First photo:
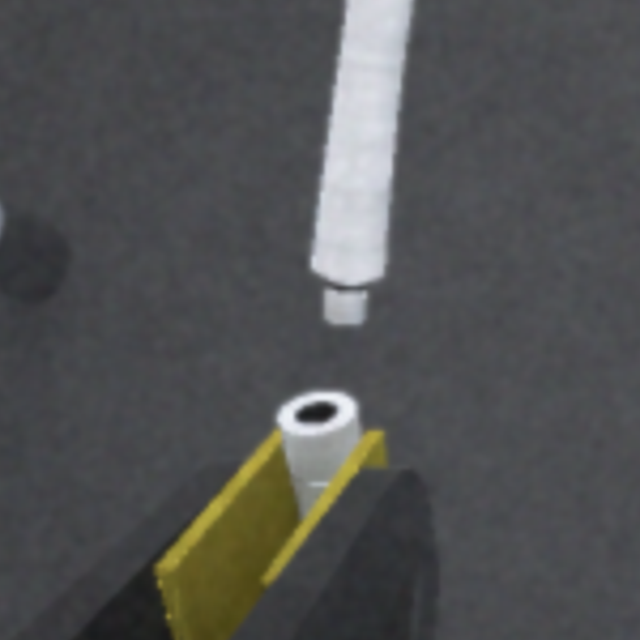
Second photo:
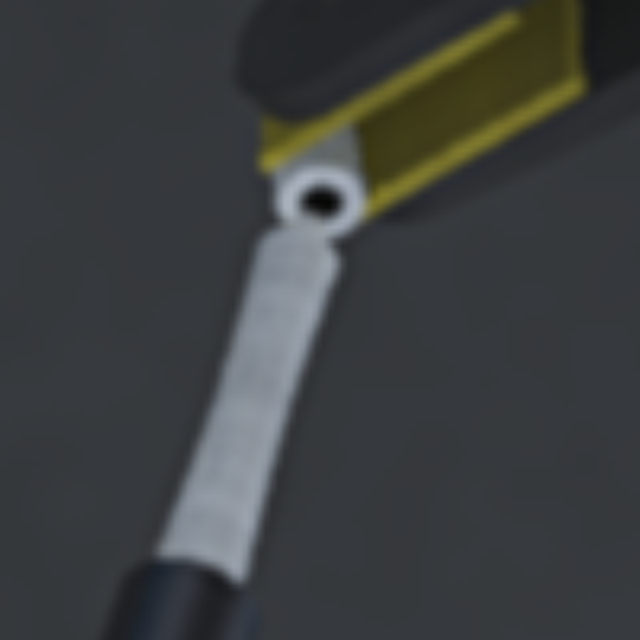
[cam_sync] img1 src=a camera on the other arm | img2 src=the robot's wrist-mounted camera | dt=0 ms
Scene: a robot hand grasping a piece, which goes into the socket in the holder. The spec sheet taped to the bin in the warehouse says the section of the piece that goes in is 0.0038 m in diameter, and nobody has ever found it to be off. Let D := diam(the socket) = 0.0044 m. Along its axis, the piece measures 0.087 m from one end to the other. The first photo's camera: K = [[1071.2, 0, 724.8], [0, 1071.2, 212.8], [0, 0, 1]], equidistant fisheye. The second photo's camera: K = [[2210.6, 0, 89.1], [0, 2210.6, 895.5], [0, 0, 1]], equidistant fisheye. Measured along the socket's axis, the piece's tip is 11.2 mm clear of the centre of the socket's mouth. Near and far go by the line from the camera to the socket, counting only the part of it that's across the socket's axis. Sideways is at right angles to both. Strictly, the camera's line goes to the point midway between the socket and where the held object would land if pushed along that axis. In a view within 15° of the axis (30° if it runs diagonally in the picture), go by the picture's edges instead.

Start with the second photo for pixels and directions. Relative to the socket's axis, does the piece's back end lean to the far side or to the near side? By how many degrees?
4° to the near side
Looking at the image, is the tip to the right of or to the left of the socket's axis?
left
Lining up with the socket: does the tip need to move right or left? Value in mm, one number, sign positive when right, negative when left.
1.8
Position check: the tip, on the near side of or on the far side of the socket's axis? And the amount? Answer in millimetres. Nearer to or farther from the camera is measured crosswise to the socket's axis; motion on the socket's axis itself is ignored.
5.0 mm to the near side
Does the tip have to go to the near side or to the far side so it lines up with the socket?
far side
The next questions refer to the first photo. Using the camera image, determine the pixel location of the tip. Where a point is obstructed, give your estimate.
[343, 317]
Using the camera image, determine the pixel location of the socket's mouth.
[316, 412]
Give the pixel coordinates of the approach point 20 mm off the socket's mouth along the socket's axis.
[282, 223]
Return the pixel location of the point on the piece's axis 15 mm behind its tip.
[359, 158]
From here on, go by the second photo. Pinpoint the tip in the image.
[305, 231]
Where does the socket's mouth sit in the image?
[321, 203]
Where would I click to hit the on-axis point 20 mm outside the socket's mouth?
[339, 333]
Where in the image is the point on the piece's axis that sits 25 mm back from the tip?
[253, 397]
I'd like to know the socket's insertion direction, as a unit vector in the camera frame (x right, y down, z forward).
[0.00, -0.79, 0.61]
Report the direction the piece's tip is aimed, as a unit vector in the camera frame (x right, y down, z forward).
[0.24, -0.75, 0.62]
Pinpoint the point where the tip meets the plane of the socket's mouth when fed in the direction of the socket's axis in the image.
[296, 161]
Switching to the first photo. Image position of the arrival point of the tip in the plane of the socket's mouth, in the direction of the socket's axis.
[361, 421]
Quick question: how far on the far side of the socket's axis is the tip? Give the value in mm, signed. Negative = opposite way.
-3.3
